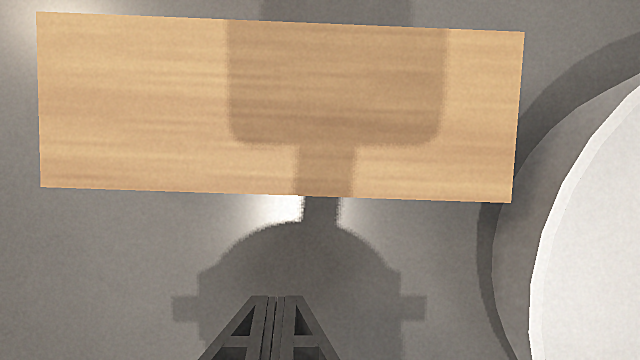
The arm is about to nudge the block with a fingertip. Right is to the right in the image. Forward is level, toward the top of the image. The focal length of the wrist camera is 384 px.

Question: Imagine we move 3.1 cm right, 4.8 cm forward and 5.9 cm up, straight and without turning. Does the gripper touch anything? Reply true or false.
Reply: false
